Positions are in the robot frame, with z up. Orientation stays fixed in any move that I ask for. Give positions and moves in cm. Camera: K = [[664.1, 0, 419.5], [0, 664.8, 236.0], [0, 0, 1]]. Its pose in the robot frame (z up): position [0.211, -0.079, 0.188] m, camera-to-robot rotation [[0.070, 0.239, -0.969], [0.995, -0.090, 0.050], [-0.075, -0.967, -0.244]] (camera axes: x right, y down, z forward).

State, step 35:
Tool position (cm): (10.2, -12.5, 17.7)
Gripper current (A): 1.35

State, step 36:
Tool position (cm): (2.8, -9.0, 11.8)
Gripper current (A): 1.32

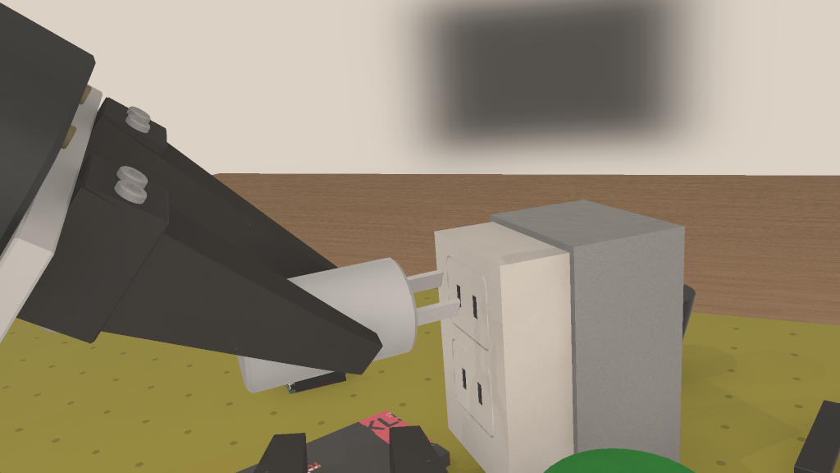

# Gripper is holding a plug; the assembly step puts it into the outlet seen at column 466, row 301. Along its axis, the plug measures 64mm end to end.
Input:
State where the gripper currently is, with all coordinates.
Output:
(2.8, -9.0, 11.8)

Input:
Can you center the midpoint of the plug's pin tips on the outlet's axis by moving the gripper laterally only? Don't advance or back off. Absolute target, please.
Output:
(1.5, -9.4, 10.9)

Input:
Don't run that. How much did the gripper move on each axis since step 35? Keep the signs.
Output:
(-7.4, 3.5, -5.9)
